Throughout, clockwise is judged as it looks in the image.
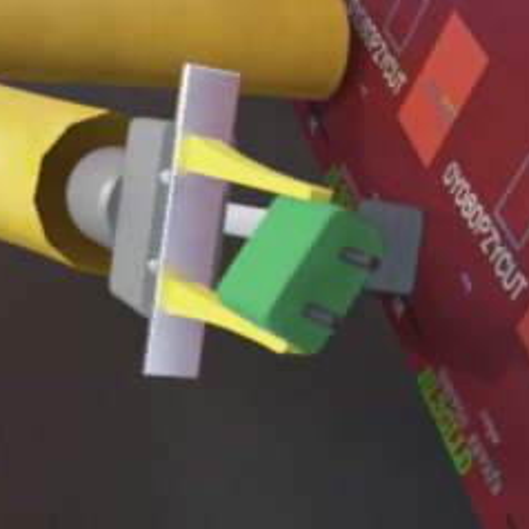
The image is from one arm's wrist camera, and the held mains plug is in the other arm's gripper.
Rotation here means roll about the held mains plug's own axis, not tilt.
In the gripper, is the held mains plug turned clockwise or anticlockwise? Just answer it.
clockwise
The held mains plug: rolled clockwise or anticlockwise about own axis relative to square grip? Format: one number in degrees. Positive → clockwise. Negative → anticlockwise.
27
